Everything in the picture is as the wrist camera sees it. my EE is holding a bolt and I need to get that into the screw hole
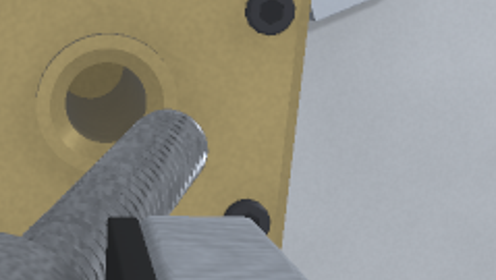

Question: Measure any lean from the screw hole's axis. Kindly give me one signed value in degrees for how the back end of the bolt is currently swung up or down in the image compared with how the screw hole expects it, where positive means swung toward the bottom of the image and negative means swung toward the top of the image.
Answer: +6°
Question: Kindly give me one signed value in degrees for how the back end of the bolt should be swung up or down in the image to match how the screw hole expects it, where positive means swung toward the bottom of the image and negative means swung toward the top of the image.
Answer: -6°
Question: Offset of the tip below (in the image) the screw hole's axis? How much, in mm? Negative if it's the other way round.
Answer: 3.7
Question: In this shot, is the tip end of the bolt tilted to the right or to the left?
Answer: It's tilted to the right.
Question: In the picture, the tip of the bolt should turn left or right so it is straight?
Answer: left
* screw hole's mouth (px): [107, 105]
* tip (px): [169, 147]
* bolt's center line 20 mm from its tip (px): [125, 198]
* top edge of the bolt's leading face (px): [169, 108]
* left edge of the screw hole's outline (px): [65, 105]
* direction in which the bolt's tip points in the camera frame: [0.36, -0.32, 0.88]
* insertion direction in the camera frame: [0.02, -0.25, 0.97]
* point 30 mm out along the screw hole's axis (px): [125, 151]
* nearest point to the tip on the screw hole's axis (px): [111, 116]
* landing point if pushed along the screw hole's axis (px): [161, 134]
